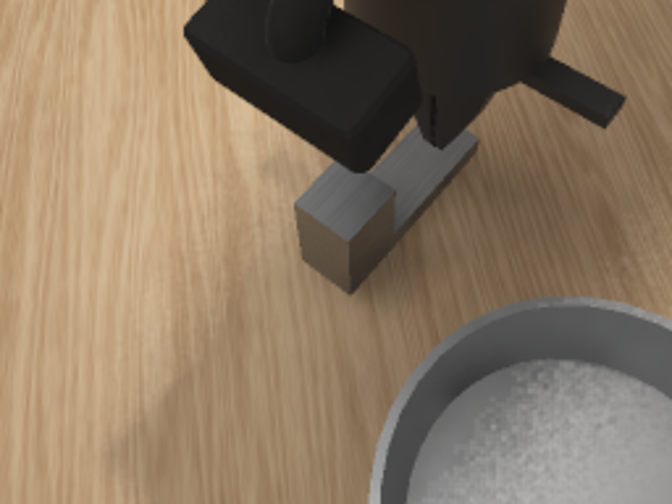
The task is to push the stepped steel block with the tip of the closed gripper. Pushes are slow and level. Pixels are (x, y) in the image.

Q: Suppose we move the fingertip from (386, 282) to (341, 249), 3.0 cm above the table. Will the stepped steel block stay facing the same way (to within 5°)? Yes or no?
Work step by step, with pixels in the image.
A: In the image, it goes mostly left.
The center of mass is at (371, 207). Projected to the push's height, it's at (371, 189).
The push's line passes below the center of mass.
Pushing left, below the center of mass, turns it clockwise.
Answer: No
